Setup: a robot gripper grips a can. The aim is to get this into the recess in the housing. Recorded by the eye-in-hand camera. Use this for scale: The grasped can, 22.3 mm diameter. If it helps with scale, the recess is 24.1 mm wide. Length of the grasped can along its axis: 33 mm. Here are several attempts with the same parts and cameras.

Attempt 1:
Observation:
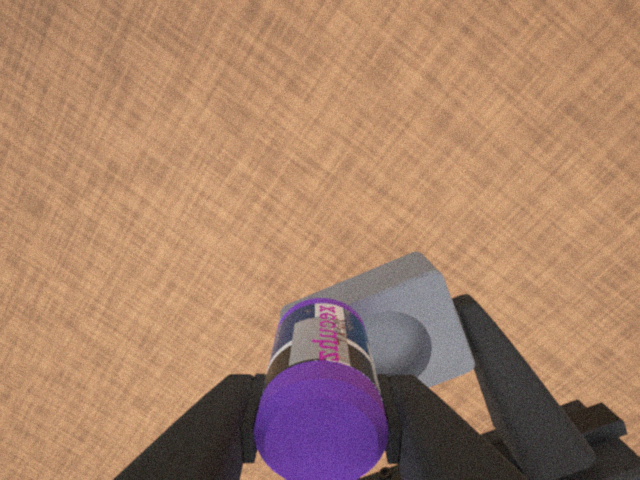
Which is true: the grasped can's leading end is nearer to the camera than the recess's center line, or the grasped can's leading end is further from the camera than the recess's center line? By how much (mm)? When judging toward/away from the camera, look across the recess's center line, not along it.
10.6 mm nearer
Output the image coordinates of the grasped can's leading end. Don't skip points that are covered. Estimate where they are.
(321, 335)
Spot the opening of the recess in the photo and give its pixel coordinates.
(386, 352)

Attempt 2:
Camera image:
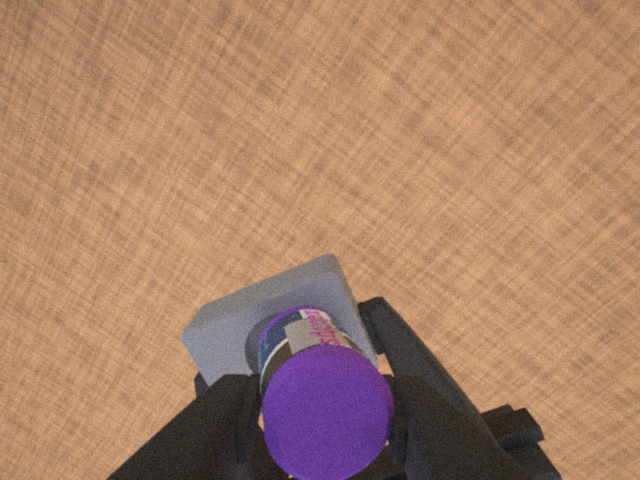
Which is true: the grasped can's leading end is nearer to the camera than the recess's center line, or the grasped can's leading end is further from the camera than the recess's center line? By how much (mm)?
5.3 mm nearer
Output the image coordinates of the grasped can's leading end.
(302, 347)
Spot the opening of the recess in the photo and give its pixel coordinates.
(289, 352)

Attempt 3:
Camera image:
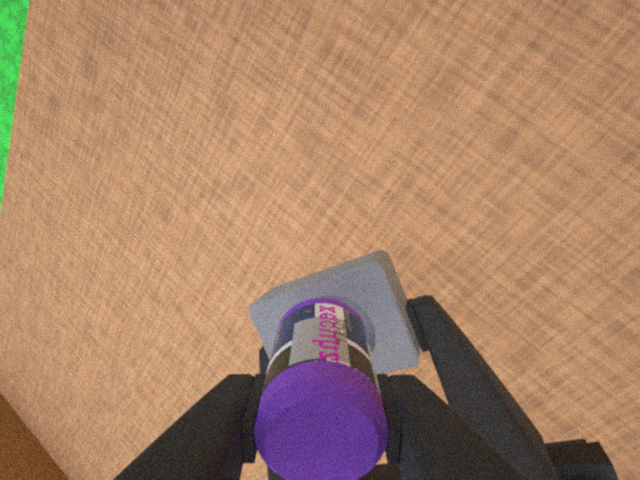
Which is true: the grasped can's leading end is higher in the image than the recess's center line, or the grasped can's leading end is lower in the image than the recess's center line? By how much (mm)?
7.6 mm higher
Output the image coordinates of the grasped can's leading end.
(321, 335)
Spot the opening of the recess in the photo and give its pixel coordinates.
(335, 333)

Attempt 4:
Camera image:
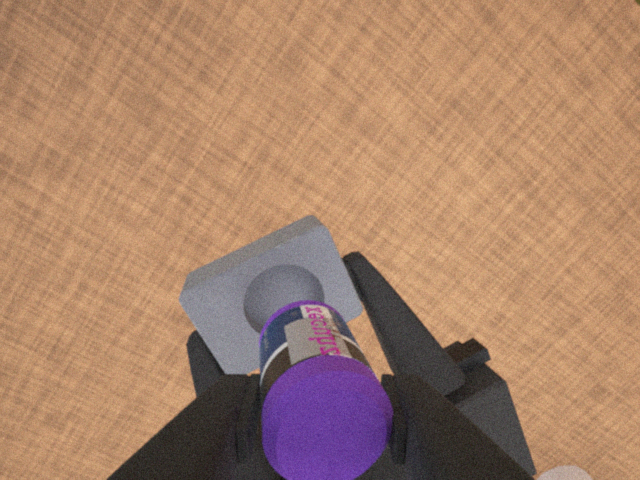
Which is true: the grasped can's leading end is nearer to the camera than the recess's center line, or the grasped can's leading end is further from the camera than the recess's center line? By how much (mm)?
2.5 mm further
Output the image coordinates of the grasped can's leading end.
(303, 338)
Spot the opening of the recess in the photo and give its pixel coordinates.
(284, 303)

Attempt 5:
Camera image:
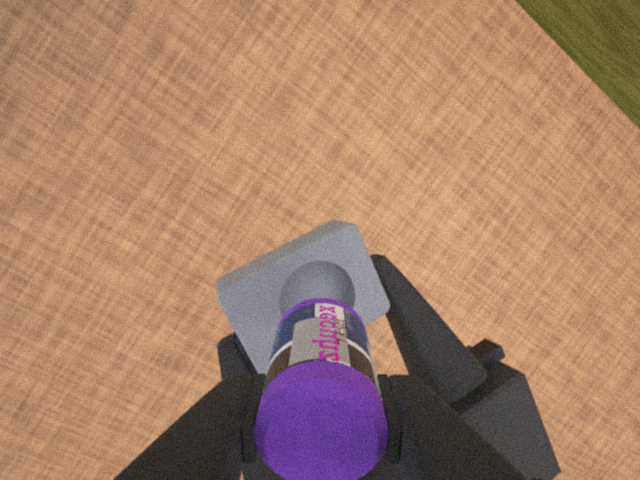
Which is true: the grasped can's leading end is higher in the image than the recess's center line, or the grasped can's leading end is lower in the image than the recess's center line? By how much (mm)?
3.5 mm lower
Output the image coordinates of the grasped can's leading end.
(321, 335)
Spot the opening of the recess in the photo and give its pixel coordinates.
(318, 299)
